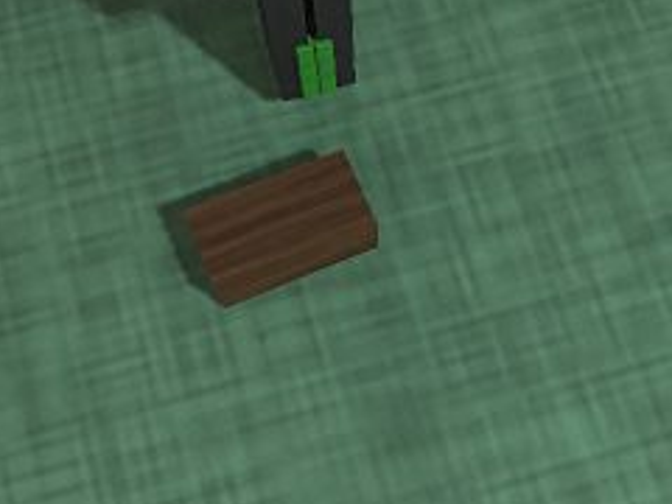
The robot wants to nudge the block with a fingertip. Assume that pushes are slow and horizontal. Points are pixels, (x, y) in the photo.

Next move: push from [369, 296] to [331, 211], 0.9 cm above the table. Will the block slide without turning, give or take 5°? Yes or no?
No
